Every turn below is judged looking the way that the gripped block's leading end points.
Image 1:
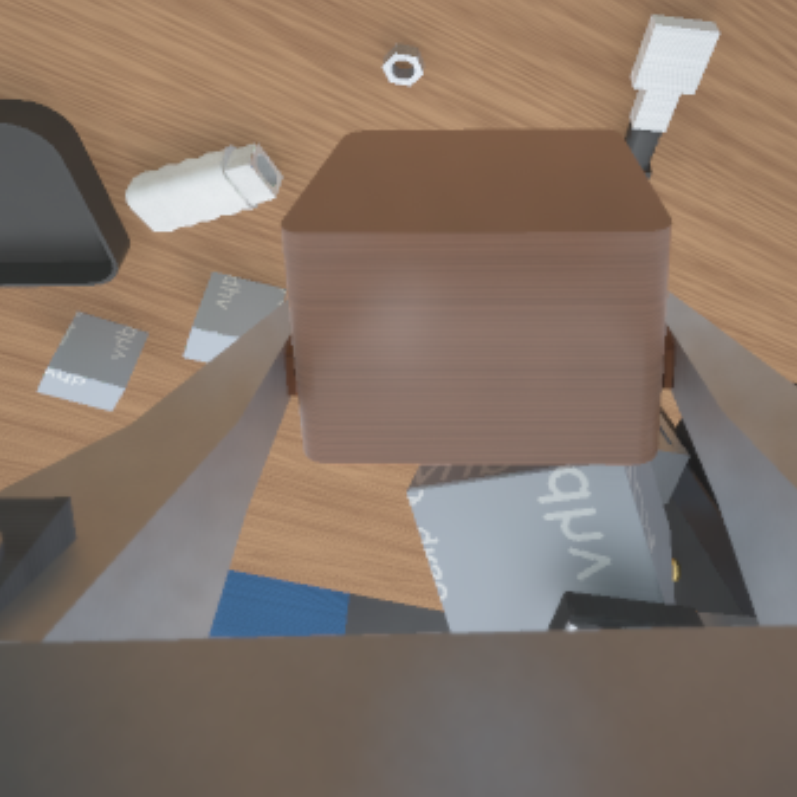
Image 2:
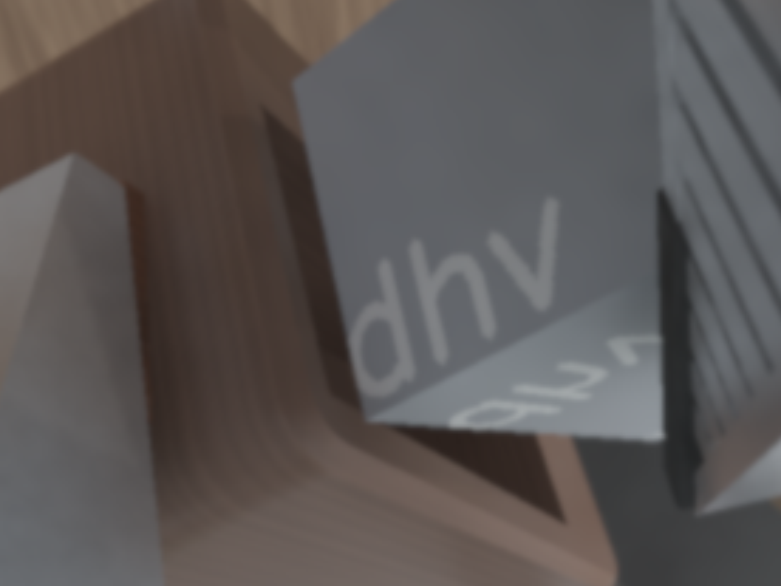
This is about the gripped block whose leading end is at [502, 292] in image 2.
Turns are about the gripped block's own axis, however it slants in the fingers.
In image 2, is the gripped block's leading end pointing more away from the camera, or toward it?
away

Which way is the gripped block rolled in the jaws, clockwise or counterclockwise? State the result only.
counterclockwise

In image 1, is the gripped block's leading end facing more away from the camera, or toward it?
toward

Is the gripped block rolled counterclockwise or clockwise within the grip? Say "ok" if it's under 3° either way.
counterclockwise
